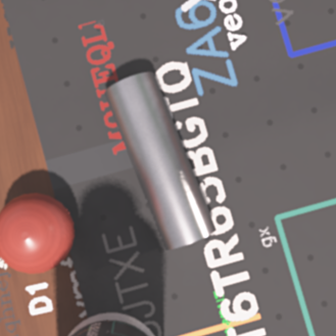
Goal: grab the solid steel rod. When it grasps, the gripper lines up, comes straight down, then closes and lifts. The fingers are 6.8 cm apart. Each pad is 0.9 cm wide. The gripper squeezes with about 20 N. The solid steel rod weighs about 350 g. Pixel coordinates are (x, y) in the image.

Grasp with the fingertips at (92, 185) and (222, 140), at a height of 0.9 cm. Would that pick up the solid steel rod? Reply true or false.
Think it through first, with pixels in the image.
Way in: clear.
The fingers overlap it by 1.7 cm from their tips.
Width at the pads: 2.6 cm
Once gripped, the pads press on it head-on.
Weight: about 350 g
Center of mass: (159, 160), 0.0 cm horizontally from the middle of where it's gripped
The pads can hold that.
Answer: true
